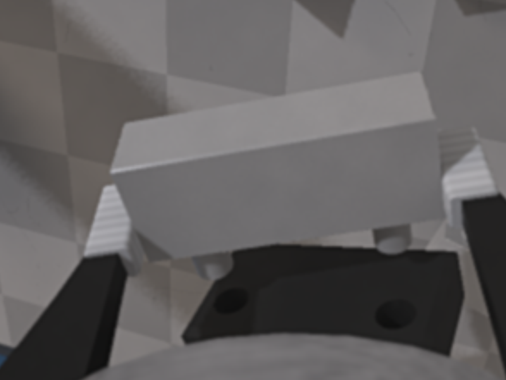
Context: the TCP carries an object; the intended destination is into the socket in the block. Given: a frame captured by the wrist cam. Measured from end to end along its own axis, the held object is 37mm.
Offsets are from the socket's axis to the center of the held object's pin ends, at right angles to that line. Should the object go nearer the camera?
Yes
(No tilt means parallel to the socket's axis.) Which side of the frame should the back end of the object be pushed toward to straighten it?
Left
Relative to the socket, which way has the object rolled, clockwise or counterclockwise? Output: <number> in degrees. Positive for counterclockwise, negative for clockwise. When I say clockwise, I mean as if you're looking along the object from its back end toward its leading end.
+20
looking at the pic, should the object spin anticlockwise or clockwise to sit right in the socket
clockwise
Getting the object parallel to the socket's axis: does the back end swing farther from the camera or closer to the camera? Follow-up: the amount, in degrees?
farther, 5°
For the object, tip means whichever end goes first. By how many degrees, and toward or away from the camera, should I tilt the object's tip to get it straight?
5 degrees, toward the camera.
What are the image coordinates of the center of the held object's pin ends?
(303, 255)
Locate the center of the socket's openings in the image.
(309, 307)
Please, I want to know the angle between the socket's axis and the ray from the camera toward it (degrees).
48°
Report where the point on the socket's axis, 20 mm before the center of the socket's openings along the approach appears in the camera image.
(287, 239)
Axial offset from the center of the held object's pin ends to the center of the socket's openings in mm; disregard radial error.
11.0 mm
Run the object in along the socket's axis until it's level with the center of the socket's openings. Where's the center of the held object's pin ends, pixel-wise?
(314, 291)
